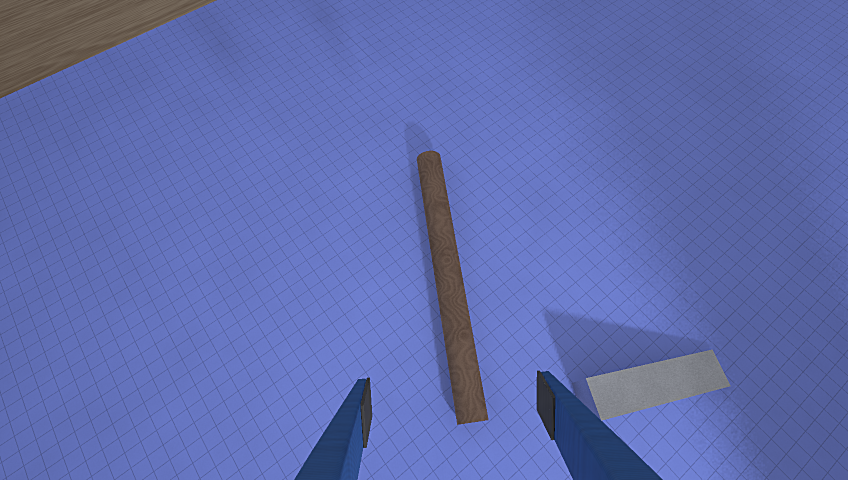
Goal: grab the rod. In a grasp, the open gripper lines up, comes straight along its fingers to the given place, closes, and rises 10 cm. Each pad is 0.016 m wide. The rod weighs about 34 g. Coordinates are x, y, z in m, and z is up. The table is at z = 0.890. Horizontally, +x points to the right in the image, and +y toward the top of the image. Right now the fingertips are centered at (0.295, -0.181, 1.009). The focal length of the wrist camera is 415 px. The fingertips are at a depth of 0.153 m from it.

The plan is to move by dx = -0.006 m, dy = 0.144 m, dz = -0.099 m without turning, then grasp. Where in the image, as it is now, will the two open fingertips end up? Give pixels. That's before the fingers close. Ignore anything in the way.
(390, 197) and (473, 193)

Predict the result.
It slips out of the fingers as they lift.

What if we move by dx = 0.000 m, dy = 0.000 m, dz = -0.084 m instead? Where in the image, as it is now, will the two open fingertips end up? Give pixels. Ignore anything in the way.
(390, 407) and (500, 403)

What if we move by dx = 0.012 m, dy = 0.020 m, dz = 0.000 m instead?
(405, 341) and (561, 335)
